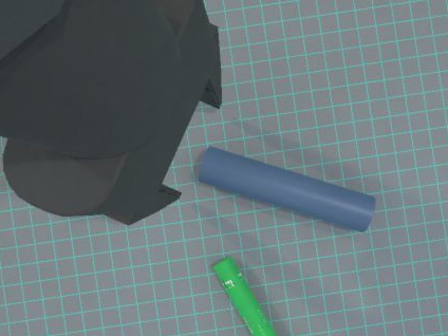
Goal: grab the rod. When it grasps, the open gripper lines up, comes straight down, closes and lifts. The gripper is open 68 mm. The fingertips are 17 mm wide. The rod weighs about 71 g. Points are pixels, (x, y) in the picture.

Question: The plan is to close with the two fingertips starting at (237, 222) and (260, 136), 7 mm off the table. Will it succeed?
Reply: Yes.
